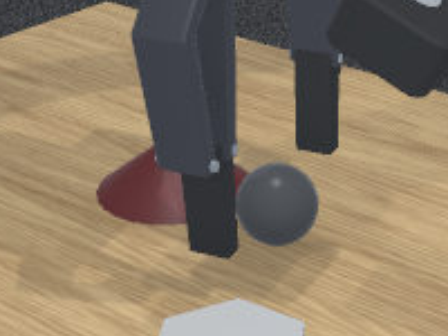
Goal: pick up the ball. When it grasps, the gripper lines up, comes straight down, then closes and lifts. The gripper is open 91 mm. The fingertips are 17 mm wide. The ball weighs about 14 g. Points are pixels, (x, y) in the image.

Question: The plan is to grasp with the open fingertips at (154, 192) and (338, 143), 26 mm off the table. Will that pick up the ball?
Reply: No.
